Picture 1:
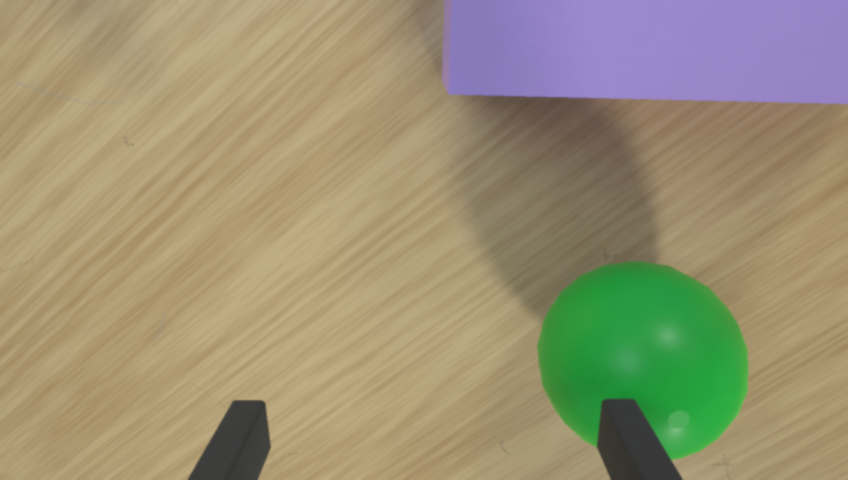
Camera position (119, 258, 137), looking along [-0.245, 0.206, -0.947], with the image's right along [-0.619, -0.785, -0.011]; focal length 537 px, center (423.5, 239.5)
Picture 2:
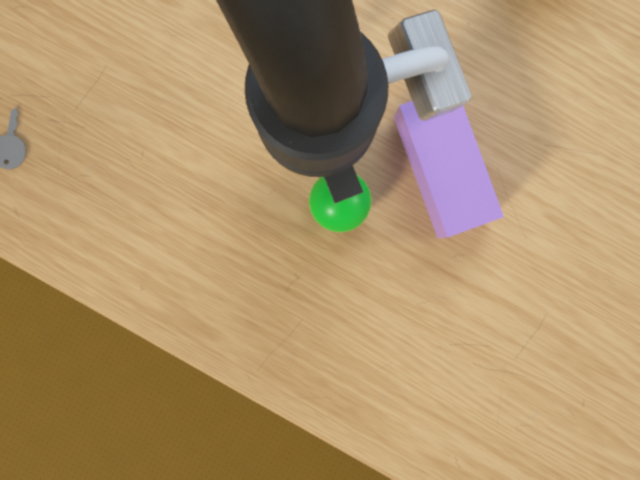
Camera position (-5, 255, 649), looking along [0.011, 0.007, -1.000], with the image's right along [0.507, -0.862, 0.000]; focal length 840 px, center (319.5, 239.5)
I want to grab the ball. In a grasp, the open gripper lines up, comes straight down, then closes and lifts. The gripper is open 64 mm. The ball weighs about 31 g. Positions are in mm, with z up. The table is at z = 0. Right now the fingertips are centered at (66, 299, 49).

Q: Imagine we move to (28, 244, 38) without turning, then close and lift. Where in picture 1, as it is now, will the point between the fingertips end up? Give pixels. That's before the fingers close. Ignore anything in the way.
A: (747, 374)

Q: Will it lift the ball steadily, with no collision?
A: No.

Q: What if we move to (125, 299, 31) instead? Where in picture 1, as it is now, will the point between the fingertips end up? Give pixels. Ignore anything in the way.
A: (250, 166)

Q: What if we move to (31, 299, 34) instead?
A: (522, 479)
